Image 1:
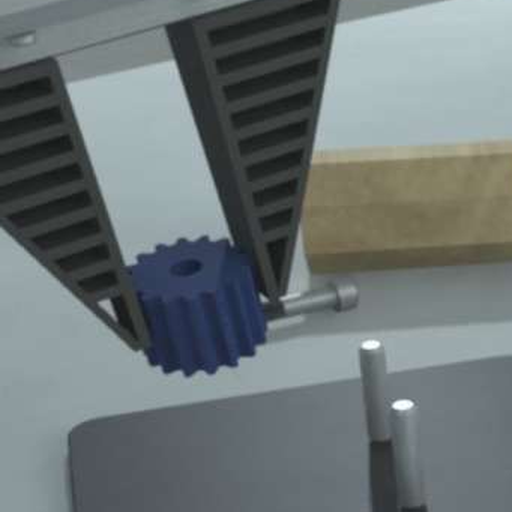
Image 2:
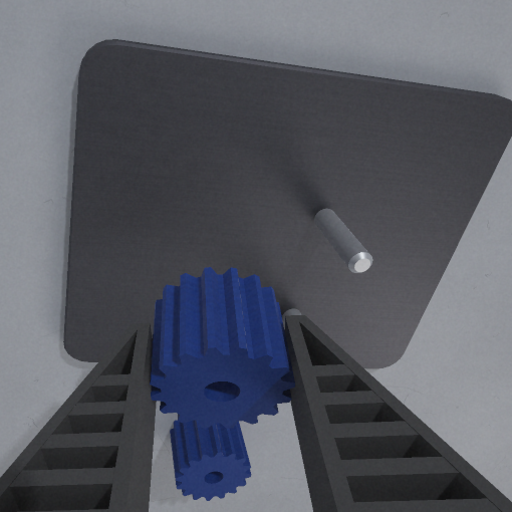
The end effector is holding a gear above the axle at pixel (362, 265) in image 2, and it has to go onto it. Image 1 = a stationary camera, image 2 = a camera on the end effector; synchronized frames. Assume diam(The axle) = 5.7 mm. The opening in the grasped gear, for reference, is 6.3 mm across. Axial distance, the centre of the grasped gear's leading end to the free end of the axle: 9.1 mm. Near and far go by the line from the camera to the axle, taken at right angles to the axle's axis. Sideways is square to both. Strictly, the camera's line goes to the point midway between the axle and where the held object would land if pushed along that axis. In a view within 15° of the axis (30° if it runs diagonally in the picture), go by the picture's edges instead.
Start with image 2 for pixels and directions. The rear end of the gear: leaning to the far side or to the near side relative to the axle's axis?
Far side
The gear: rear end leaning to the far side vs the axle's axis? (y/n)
Yes
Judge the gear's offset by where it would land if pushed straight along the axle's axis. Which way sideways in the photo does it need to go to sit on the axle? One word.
right
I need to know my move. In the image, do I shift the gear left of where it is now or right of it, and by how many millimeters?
Right of it, 31.6 mm
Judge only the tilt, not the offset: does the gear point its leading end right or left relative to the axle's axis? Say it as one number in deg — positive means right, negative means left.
11
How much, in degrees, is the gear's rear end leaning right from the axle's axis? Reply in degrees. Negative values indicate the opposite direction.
-11
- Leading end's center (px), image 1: [206, 341]
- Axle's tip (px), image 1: [370, 344]
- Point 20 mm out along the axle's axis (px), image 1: [361, 258]
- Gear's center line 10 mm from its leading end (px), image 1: [195, 300]
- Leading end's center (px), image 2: [216, 311]
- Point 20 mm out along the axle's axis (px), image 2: [411, 326]
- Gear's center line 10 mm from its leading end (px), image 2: [219, 353]
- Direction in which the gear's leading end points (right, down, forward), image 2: [0.01, -0.61, 0.79]
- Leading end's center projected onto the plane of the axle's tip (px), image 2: [208, 283]
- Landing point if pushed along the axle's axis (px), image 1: [212, 381]
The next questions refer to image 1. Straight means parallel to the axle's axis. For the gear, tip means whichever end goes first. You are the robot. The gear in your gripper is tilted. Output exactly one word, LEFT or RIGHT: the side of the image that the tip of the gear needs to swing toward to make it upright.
LEFT
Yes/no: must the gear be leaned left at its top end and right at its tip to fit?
no
